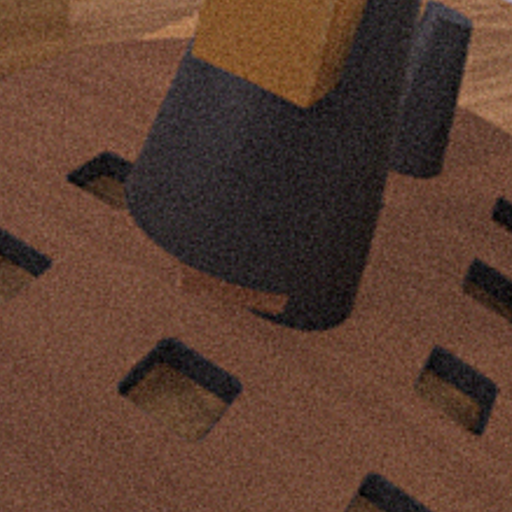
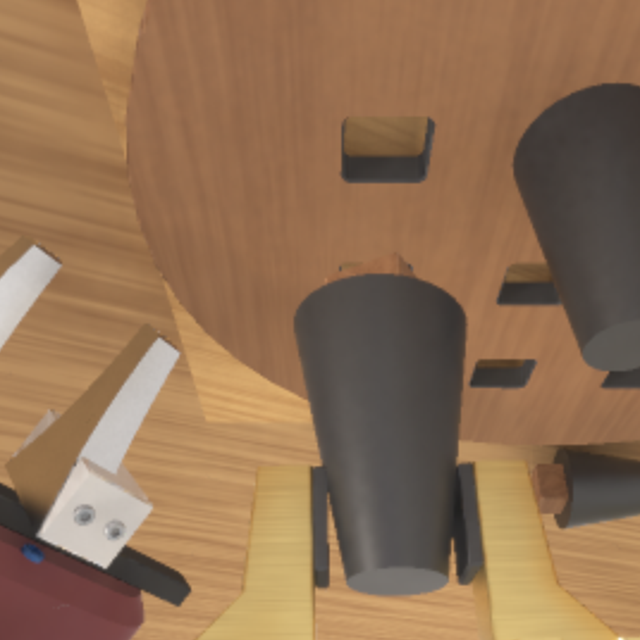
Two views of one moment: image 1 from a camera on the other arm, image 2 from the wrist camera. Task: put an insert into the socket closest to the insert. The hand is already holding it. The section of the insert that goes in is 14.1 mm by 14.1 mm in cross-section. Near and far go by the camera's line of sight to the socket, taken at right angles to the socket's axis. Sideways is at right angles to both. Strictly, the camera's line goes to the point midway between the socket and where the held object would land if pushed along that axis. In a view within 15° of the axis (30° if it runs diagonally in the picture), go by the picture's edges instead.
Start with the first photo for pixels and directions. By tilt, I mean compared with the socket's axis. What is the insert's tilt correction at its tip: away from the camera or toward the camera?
The tip needs 2° away from the camera.

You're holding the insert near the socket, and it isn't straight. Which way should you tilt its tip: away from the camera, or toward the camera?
away

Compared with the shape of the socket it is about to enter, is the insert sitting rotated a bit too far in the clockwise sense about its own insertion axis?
No

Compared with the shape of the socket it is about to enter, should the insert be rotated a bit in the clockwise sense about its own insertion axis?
Yes

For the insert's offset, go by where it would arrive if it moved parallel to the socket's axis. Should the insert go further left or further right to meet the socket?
left

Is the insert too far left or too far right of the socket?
right

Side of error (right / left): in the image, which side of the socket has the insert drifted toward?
Right

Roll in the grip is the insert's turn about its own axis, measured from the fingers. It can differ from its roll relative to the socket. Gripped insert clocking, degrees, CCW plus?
+28°

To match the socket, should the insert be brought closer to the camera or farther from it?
Farther

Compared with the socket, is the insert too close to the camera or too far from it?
Too close
